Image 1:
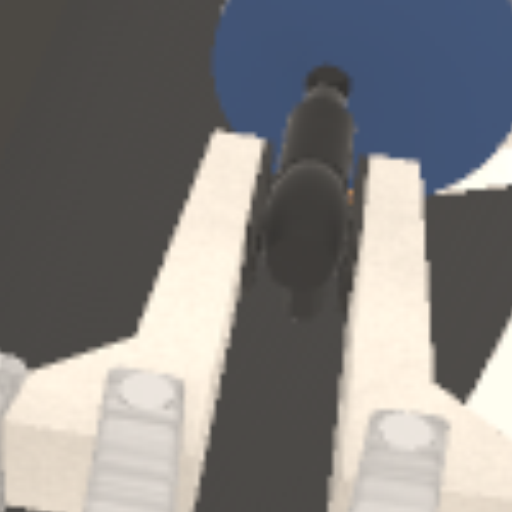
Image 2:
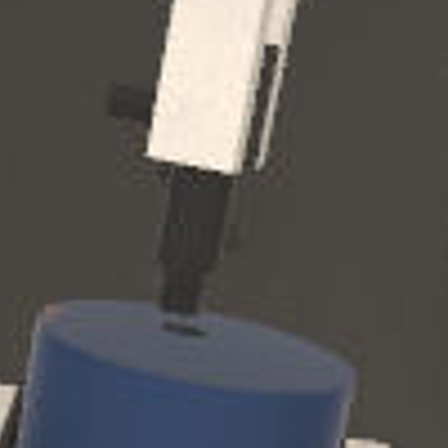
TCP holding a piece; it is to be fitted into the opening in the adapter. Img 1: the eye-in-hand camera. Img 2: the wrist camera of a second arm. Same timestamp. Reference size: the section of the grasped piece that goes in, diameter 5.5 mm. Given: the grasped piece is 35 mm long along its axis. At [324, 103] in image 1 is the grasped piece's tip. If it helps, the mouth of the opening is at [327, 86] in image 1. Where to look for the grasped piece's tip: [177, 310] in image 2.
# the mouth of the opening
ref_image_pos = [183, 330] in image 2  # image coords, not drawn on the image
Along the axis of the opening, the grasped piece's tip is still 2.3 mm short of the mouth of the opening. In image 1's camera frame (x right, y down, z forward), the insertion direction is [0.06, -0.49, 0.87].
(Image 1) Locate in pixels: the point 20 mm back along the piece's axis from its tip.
[311, 188]

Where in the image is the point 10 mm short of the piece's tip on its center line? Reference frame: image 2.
[192, 235]

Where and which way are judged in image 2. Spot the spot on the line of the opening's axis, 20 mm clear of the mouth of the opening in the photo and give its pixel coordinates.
[212, 178]

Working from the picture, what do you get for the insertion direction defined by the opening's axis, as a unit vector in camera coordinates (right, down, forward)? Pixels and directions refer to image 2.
[-0.19, 0.95, 0.26]

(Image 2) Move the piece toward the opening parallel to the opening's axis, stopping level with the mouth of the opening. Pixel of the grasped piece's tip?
[174, 327]

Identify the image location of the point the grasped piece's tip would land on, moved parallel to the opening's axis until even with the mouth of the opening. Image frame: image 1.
[325, 94]

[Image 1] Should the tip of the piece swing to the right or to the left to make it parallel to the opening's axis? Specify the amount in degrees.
0°

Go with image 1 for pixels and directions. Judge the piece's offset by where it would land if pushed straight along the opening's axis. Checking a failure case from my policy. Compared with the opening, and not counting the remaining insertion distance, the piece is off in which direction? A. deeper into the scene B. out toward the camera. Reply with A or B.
A
